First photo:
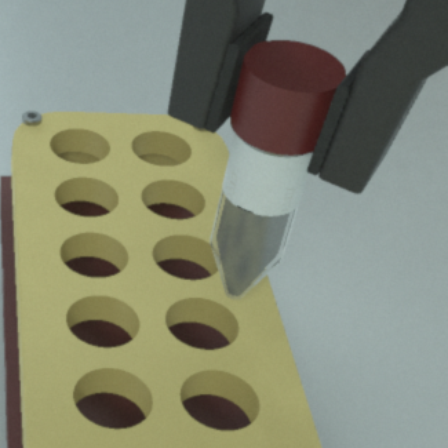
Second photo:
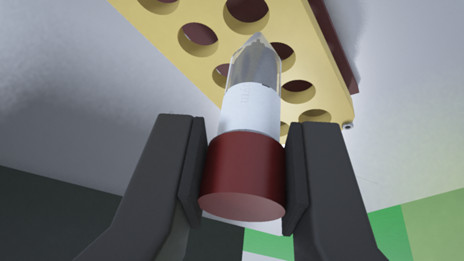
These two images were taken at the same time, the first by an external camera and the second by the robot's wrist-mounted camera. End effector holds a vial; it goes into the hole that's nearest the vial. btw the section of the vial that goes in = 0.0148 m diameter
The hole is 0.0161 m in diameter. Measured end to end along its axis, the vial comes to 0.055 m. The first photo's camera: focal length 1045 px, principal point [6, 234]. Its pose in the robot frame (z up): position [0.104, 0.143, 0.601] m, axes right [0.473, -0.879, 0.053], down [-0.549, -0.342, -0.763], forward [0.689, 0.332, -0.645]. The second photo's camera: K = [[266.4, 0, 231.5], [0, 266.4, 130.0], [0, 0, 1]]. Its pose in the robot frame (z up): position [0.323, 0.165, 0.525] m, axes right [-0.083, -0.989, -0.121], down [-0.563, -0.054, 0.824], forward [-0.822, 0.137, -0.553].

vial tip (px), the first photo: [234, 293]
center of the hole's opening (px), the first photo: [202, 323]
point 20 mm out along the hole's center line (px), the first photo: [218, 254]
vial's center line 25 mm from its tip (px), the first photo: [259, 199]
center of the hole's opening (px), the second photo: [245, 15]
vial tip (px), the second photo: [258, 37]
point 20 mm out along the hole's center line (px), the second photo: [239, 54]
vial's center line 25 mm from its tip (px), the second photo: [252, 96]
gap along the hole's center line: 11.5 mm
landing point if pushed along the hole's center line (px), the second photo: [260, 15]
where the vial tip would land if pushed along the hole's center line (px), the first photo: [223, 332]

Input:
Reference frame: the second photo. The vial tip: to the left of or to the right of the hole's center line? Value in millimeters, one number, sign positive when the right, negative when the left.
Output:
+5.1

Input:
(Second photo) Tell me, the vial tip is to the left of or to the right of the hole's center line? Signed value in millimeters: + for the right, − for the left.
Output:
+5.1

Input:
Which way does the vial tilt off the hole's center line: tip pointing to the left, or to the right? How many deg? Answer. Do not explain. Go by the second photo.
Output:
0.0 deg

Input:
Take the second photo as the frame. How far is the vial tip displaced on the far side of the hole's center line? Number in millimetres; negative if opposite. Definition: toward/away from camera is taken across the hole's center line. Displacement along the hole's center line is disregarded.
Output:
-0.5

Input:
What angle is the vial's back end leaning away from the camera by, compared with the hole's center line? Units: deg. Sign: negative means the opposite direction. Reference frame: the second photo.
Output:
0.0

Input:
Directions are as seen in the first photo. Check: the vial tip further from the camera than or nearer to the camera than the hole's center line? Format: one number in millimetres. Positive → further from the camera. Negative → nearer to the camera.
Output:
-1.1

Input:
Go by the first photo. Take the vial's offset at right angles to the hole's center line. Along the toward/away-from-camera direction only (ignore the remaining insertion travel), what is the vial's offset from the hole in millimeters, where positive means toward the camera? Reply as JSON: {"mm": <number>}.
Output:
{"mm": 1.1}
